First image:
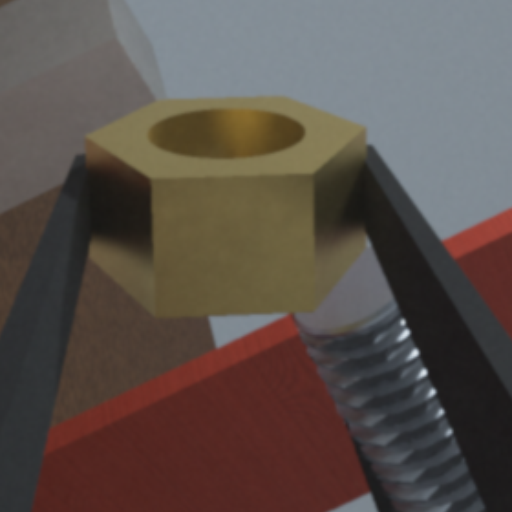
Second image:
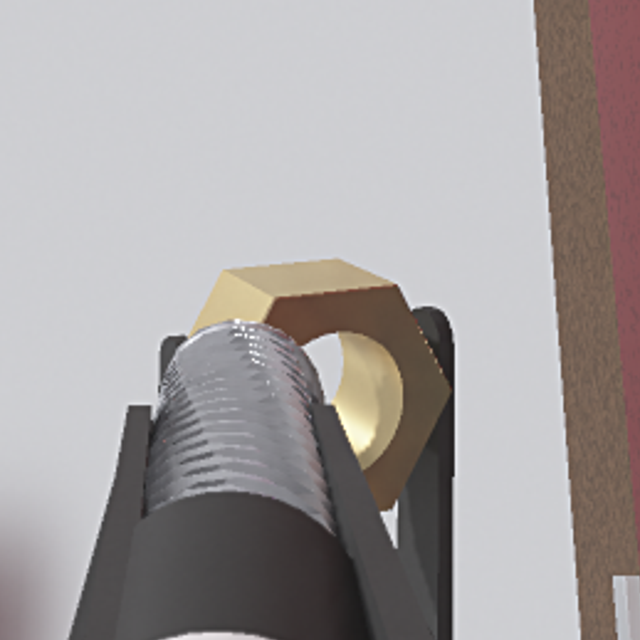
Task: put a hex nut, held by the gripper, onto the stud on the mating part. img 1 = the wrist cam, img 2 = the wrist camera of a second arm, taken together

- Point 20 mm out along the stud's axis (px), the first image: (300, 185)
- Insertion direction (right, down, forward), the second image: [-0.05, 0.13, -0.99]
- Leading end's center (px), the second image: (336, 408)
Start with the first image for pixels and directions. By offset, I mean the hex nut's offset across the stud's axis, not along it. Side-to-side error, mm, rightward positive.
-15.6 mm
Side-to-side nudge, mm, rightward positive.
15.6 mm
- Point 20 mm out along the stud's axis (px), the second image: (243, 355)
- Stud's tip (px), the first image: (350, 285)
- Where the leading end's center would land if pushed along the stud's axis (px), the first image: (277, 348)
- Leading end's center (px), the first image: (228, 254)
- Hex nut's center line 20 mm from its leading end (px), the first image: (226, 133)
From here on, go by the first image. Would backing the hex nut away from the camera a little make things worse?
No
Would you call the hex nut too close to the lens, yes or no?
Yes
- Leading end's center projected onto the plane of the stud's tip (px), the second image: (343, 450)
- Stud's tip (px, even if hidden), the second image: (241, 396)
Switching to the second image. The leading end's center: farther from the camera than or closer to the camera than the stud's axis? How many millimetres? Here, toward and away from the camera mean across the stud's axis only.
Farther, 9.1 mm
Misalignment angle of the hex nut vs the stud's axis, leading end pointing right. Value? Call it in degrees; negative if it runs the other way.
25
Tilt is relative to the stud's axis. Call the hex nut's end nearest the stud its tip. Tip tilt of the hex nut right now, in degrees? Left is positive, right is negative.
-25°
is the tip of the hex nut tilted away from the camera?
yes
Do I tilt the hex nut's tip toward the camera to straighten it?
Yes.
